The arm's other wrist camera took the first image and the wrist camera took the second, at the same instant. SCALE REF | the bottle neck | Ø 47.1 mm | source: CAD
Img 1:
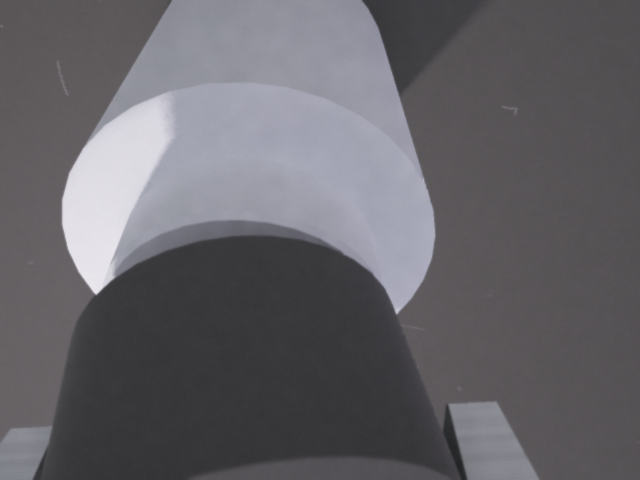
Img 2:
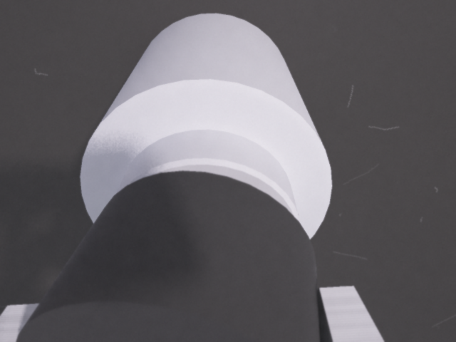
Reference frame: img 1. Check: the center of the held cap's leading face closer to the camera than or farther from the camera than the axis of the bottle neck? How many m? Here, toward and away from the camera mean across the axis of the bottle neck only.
Farther, 0.0001 m
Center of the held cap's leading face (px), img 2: (203, 261)
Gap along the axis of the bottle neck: 0.0062 m
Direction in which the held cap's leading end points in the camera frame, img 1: [-0.19, -0.65, 0.74]

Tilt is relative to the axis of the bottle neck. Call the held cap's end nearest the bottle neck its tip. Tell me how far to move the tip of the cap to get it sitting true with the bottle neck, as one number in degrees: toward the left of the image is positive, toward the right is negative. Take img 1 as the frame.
-9.2°
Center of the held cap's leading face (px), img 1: (242, 355)
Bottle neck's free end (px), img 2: (204, 242)
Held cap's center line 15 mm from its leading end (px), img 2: (187, 319)
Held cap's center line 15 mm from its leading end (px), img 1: (250, 443)
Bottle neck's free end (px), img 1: (245, 324)
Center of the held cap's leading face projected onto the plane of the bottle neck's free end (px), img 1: (245, 324)
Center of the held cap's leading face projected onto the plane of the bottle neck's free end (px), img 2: (204, 242)
